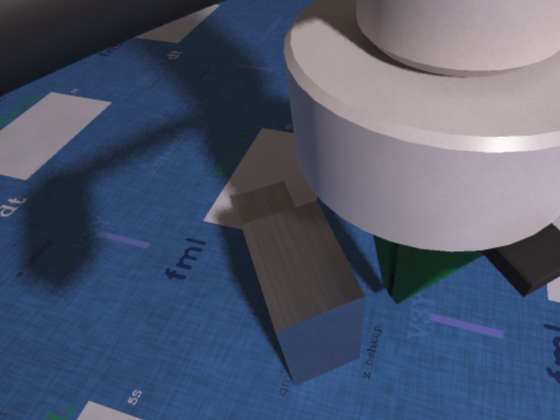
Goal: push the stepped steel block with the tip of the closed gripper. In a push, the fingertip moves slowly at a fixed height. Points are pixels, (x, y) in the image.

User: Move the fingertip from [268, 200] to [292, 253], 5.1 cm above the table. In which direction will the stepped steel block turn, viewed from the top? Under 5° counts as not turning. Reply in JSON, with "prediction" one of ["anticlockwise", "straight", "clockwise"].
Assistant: {"prediction": "straight"}
